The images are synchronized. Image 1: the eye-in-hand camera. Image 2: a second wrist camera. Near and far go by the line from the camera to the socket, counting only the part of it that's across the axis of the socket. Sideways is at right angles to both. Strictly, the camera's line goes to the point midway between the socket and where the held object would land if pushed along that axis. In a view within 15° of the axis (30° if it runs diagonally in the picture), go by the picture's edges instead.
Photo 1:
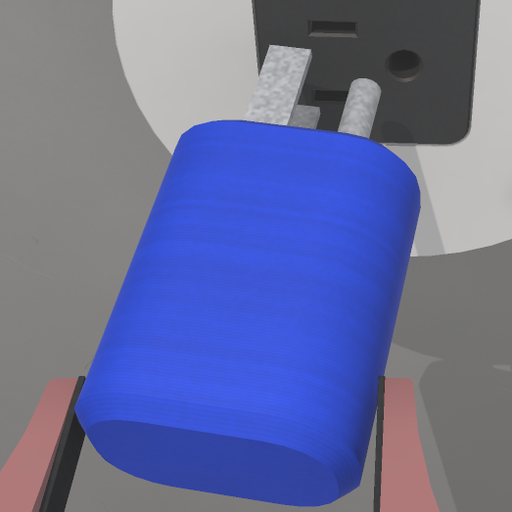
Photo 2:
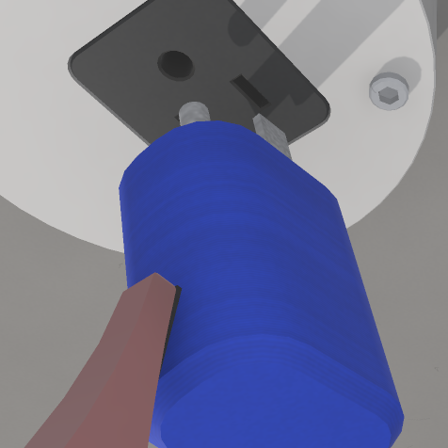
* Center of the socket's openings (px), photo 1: x=366, y=64
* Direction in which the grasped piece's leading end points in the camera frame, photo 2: [-0.27, -0.68, 0.68]
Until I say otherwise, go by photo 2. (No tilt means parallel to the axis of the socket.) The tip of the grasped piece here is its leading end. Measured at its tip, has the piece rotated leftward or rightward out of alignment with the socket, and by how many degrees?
Leftward, 15°
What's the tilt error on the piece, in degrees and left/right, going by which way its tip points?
15° left
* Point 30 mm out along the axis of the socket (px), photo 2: x=166, y=209
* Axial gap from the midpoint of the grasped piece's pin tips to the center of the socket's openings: 5 mm
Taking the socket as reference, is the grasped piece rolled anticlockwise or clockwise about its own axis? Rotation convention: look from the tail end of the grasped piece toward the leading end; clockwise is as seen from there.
Anticlockwise
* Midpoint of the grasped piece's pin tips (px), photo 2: x=219, y=131
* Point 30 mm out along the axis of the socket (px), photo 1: x=358, y=188
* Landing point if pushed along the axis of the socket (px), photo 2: x=224, y=112
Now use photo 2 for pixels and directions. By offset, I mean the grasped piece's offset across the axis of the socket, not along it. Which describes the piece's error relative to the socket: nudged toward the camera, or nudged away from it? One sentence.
It's nudged away from the camera.
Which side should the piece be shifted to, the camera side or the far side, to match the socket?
The camera side, 3 mm.
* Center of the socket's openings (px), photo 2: x=201, y=90
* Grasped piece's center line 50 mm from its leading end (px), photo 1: x=243, y=366
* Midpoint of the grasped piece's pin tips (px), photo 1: x=329, y=82
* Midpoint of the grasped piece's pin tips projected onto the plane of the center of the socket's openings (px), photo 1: x=331, y=63
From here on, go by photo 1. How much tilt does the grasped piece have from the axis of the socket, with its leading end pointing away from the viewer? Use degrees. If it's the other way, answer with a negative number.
-13
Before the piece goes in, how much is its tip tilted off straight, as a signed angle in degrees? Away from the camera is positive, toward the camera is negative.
-13°
